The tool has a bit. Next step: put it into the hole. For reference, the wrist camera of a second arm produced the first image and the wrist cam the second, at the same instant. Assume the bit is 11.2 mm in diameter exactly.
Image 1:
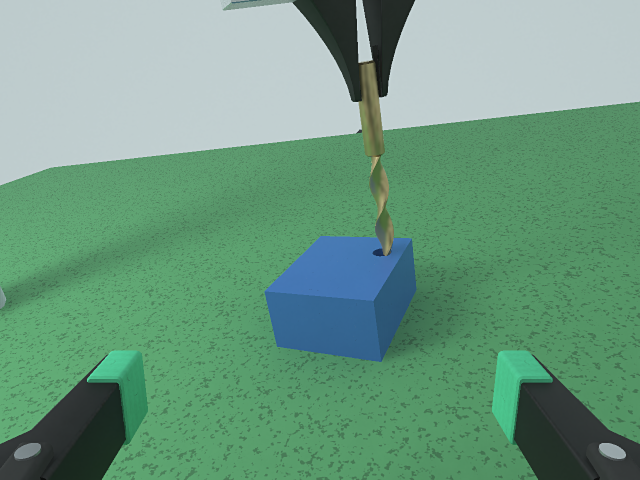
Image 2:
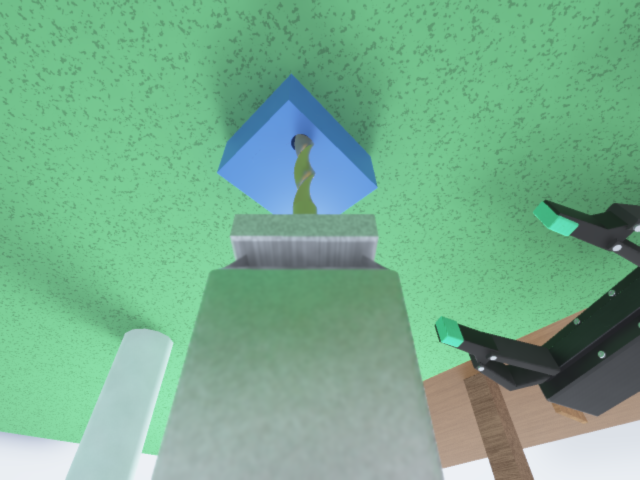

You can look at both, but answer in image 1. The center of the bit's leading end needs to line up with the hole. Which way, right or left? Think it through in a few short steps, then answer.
Leading end at (387, 251), hole at (382, 252)
Gap along the axis ≈ 0.3 mm
Pushed straight in, it lands at (387, 252)
Its miss has a component of 5.0 px right
Scale that way ≈ 1.65 px/mm
Offset = 5.0 / 1.65 = 3.0 mm
So: Left

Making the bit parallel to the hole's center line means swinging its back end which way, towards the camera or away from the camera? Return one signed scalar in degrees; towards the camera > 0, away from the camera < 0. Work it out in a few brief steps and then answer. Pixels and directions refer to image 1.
If it were straight, the bit would be seen about 65° from end-on
It's seen about 64° from end-on
Its back end leans 65 - 64 = 1° towards the camera, so its leading end points away from the camera
So: -1
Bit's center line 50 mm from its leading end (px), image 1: (377, 172)
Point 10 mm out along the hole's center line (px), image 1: (380, 237)
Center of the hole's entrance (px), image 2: (300, 143)
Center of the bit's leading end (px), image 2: (304, 139)
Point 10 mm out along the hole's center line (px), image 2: (300, 152)
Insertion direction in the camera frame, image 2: [-0.01, -0.72, 0.70]
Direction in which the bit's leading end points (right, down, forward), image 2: [-0.02, -0.73, 0.68]
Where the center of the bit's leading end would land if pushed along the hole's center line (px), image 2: (304, 139)
